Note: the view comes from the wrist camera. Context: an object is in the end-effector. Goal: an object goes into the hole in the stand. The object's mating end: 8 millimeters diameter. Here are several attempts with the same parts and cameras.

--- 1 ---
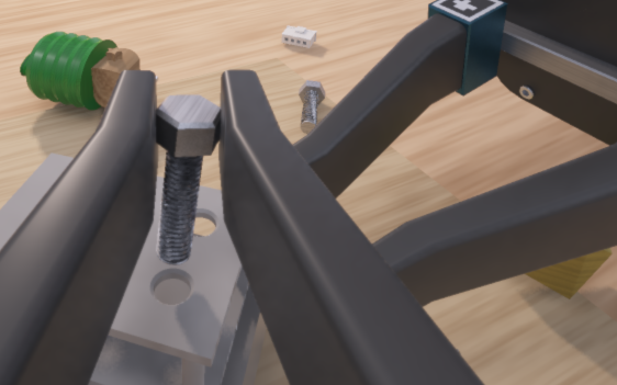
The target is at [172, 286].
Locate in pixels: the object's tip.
[173, 253]
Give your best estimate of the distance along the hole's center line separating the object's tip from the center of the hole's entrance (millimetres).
5.8

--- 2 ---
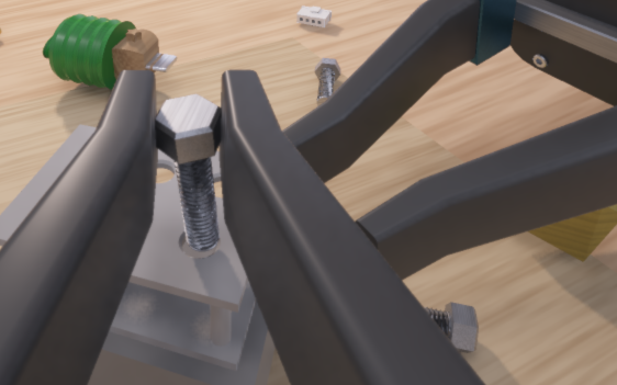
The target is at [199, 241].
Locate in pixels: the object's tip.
[203, 238]
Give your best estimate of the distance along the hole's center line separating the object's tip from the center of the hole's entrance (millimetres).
2.3

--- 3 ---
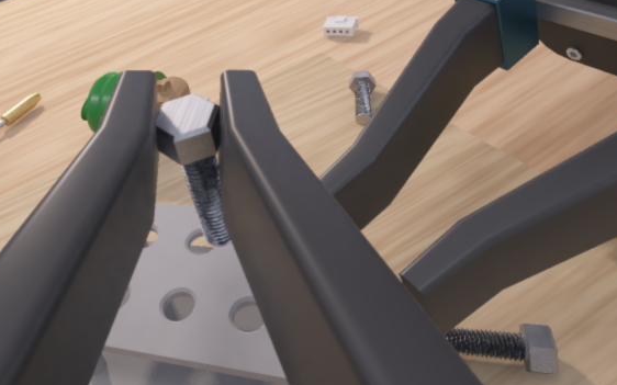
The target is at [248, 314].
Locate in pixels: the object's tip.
[220, 233]
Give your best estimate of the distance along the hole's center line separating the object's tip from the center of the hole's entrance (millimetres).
20.8

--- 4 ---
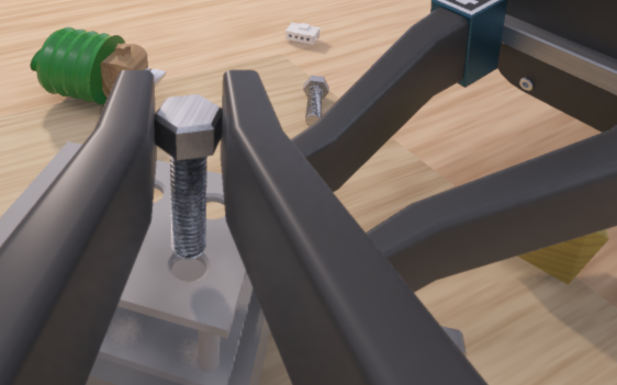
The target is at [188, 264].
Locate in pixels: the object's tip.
[188, 247]
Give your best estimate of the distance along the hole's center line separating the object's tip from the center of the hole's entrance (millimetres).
5.7

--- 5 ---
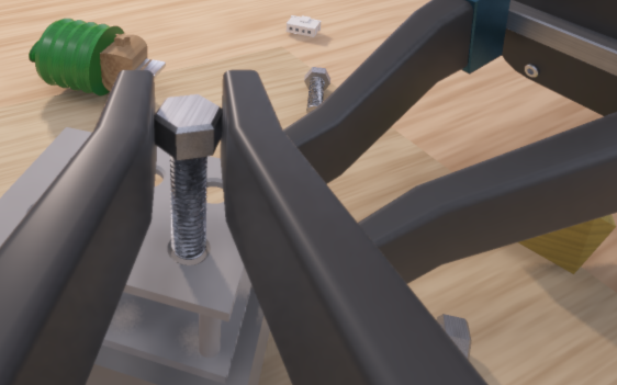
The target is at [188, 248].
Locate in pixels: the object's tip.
[188, 247]
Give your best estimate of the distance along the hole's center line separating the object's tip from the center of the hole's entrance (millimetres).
0.2

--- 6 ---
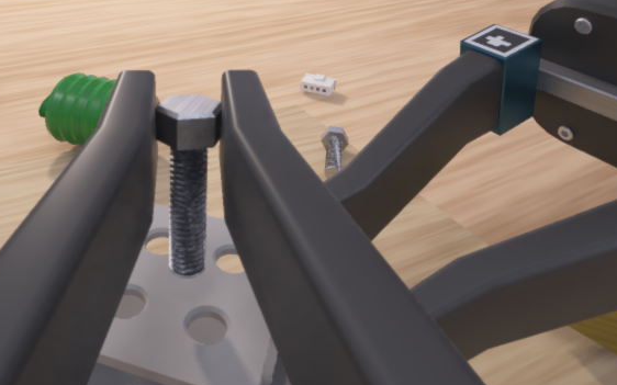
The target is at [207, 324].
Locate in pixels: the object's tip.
[187, 267]
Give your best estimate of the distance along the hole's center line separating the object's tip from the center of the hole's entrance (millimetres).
7.9

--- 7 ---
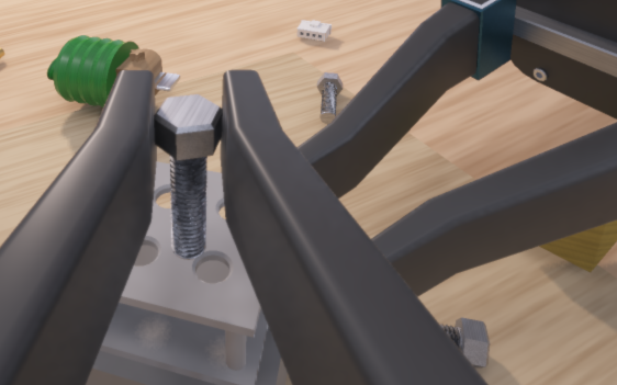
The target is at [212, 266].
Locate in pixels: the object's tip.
[188, 247]
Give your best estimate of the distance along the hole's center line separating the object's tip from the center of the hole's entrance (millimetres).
9.3
